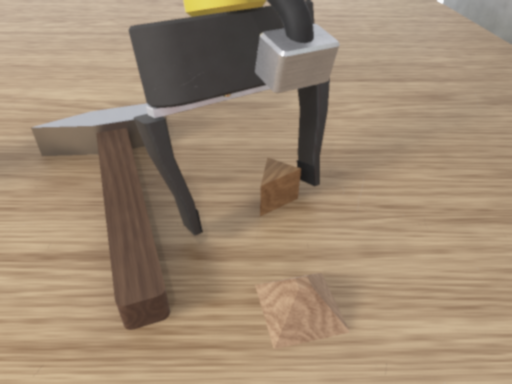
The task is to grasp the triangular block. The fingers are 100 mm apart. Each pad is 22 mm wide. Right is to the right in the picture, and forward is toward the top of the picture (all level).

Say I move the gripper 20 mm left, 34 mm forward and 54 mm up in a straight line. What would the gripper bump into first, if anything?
Nothing
